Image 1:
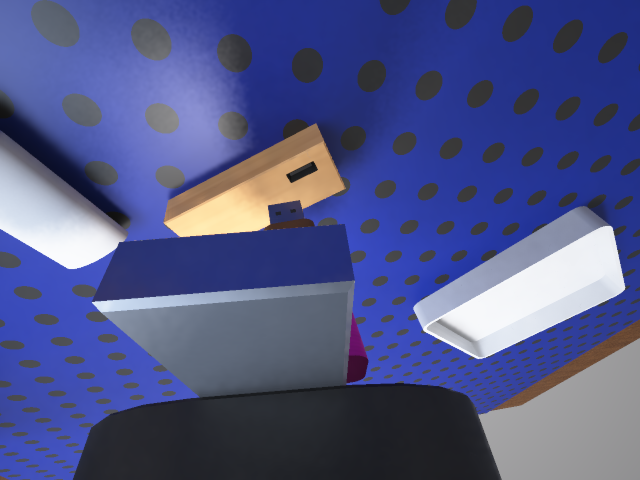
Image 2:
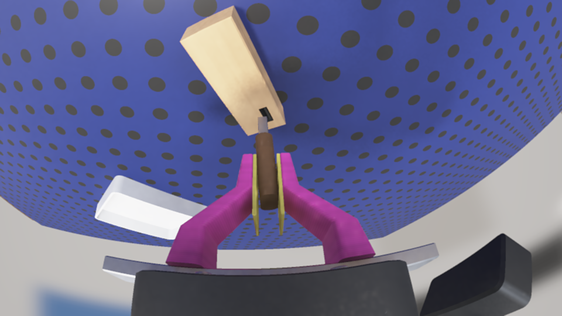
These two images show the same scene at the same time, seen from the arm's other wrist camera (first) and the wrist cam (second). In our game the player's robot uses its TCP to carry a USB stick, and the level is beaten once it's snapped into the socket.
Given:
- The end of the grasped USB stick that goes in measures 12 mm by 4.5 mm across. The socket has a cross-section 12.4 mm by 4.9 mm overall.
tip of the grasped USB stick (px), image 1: (284, 207)
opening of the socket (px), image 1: (302, 172)
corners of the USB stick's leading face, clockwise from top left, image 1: (267, 205), (299, 199), (301, 208), (269, 214)
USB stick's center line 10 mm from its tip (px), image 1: (288, 224)
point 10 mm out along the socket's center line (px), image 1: (306, 186)
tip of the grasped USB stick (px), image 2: (262, 124)
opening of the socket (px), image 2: (266, 114)
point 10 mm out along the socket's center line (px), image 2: (267, 127)
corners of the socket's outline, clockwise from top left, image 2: (258, 109), (266, 106), (273, 120), (266, 122)
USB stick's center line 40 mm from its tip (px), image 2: (268, 199)
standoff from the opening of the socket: 16.1 mm
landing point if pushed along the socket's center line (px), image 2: (260, 103)
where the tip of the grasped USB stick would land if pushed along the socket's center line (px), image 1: (279, 182)

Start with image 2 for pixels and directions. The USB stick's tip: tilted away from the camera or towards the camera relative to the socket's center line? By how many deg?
0°

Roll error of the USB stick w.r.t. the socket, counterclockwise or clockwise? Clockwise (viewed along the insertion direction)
clockwise

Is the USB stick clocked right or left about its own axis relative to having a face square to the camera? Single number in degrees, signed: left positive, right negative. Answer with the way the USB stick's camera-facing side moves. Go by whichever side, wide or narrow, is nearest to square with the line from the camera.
-2

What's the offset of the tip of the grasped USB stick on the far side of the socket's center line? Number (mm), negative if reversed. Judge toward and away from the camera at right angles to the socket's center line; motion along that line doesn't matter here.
-9.7
